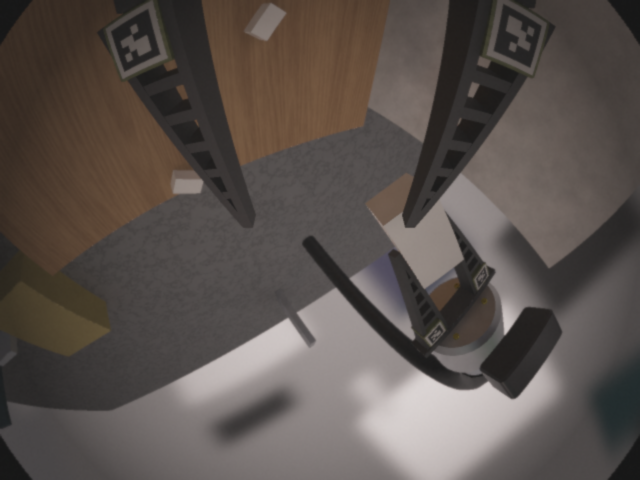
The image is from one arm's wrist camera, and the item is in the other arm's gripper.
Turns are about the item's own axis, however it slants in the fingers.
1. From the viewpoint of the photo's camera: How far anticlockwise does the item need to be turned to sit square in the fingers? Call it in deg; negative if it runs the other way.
+17

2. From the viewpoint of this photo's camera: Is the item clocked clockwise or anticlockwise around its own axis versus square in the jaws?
Clockwise

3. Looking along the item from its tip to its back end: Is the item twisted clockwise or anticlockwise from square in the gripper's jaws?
Clockwise
